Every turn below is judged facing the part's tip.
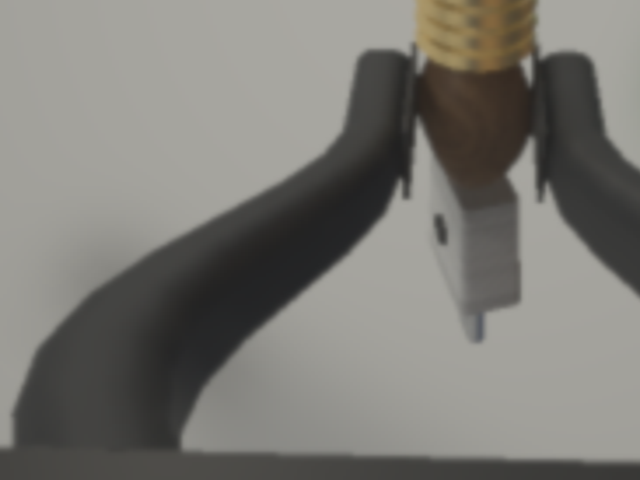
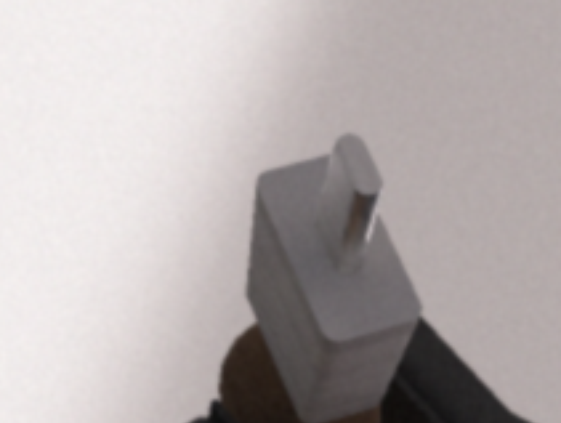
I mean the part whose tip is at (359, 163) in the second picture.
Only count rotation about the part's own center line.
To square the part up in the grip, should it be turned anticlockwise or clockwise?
Anticlockwise
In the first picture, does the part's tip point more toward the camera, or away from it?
Away
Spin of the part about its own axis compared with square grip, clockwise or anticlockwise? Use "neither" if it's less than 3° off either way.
Clockwise
